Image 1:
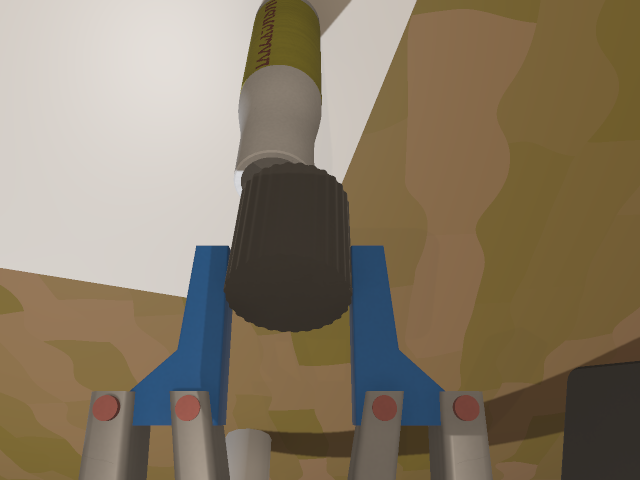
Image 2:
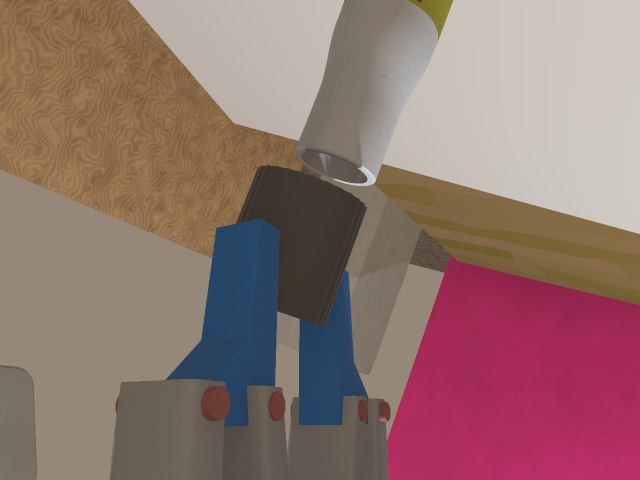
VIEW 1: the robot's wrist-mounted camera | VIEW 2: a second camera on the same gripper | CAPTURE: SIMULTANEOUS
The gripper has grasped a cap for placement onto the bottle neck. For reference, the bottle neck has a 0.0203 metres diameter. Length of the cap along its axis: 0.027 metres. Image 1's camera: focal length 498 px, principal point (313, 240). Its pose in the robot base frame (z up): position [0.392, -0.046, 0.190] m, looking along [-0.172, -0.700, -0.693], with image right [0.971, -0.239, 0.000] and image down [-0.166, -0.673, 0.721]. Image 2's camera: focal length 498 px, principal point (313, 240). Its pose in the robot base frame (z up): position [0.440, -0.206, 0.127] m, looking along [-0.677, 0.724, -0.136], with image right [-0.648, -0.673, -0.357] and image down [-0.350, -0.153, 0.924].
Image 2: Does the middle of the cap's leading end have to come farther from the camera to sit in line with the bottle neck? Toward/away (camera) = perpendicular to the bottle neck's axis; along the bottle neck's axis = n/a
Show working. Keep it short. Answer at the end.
Image 2: leading end at (311, 190), bottle neck at (334, 168)
Image 1: leading end at (294, 205), bottle neck at (274, 184)
Let g be the gap along the axis, d the offset away from image 2's camera, and s the offset to the right in image 2
s ≈ -2.9 mm
In image 2 it looks 6.3 mm out along the axis: 0.96 g + 0.28 d = 6.3
In image 1 it looks 5.3 mm across the axis (right is positive): -0.89 d - 0.46 s = 5.3
Solving: g = 7.9 mm, d = -4.5 mm
Answer: yes
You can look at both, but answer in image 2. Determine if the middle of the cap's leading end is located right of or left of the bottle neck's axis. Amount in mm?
2.9 mm left
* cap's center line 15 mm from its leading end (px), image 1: (291, 251)
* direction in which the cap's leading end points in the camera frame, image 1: [0.02, -0.72, 0.69]
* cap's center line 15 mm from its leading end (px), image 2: (288, 252)
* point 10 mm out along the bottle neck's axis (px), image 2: (319, 207)
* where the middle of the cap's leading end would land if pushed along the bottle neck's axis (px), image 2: (324, 158)
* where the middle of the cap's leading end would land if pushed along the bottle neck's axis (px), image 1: (295, 184)
